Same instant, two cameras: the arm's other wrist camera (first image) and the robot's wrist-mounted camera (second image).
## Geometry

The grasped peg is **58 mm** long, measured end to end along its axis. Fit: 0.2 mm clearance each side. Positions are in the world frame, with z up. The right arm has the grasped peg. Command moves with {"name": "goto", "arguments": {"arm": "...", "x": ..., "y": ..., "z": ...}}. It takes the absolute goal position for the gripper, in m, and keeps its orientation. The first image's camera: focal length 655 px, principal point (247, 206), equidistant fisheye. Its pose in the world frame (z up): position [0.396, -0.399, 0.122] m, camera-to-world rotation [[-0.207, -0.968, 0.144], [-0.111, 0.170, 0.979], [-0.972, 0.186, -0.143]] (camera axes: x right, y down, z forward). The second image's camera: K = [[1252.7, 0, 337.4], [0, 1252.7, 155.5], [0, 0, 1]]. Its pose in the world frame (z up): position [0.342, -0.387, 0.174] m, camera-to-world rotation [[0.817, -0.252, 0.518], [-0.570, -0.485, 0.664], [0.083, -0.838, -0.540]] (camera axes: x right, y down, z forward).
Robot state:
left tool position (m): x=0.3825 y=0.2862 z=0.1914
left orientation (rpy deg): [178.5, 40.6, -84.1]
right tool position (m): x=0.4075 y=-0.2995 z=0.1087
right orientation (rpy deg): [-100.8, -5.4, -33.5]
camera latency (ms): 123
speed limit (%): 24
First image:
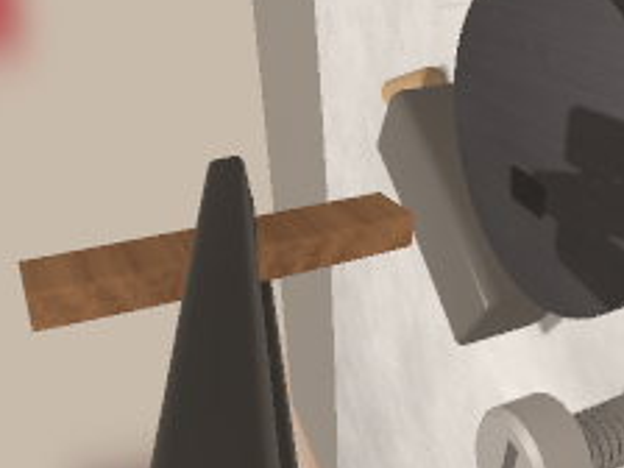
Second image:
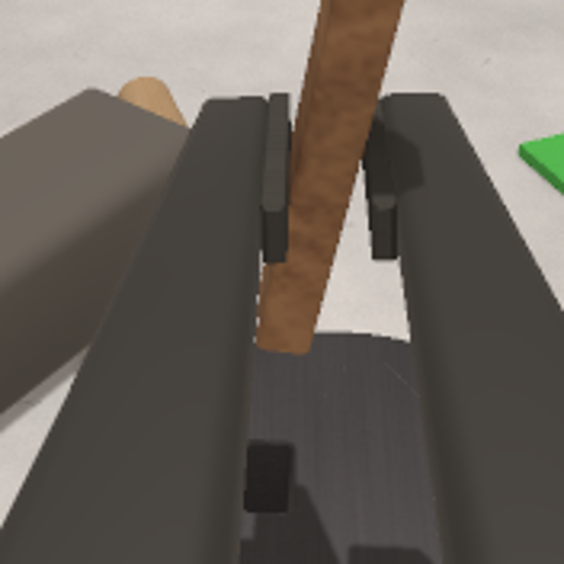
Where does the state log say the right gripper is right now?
x=0.4075 y=-0.2995 z=0.1087
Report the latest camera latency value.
123 ms
